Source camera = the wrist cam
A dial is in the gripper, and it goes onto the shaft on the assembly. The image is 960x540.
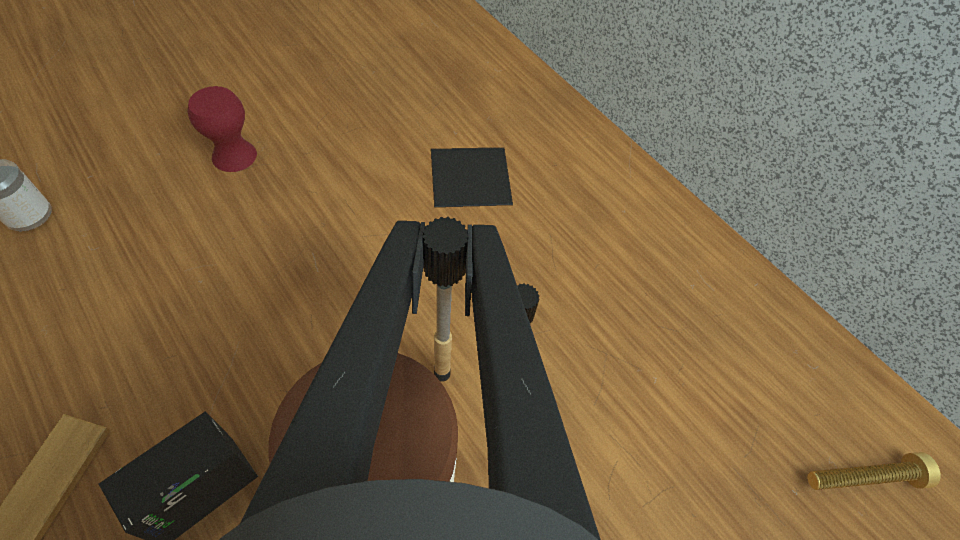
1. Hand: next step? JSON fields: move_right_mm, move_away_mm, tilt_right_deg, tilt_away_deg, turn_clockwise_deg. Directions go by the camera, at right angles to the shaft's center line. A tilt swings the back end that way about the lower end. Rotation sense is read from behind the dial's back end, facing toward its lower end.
{"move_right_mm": 0.0, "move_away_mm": -0.1, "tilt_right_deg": 0, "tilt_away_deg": 0, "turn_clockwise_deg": 0}
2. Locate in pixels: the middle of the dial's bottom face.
[444, 268]
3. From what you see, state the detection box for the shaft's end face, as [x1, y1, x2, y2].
[436, 276, 452, 289]
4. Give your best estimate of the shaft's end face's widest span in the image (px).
15
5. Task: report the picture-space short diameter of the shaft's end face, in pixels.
13
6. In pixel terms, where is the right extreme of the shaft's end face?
[452, 282]
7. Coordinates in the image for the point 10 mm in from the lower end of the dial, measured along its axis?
[445, 252]
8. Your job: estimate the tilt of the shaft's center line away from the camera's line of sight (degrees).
31
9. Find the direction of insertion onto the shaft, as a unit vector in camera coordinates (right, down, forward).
[-0.07, 0.53, 0.84]
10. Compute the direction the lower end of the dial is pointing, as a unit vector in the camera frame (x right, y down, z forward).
[-0.07, 0.53, 0.84]
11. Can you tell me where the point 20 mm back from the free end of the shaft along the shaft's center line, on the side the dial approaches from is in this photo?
[445, 250]
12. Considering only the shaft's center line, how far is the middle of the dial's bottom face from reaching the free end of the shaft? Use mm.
9.0 mm
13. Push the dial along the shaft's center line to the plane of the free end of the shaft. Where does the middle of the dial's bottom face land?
[444, 282]
